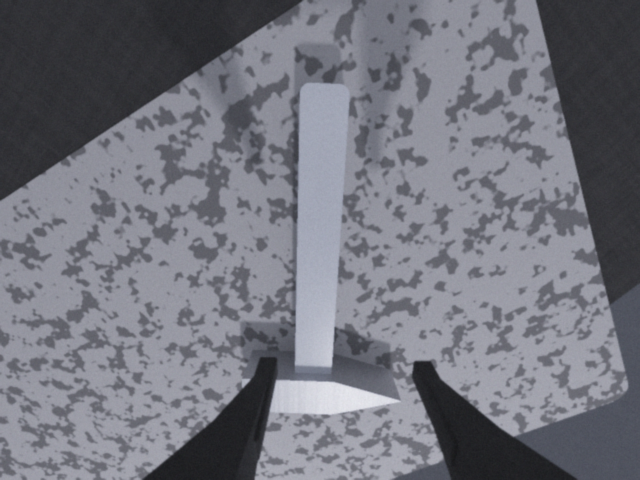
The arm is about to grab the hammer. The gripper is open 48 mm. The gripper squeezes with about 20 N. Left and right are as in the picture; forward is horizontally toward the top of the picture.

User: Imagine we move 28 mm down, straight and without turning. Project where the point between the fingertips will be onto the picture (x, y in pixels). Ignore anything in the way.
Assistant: [339, 320]

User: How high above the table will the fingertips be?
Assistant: 37 mm

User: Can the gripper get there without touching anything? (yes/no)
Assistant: yes

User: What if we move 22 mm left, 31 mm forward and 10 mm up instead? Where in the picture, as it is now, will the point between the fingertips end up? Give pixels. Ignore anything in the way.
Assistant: [273, 306]

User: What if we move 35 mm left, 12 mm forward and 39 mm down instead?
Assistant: [267, 287]

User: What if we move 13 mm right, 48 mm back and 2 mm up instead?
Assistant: [373, 468]

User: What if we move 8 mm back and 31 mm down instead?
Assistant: [338, 331]
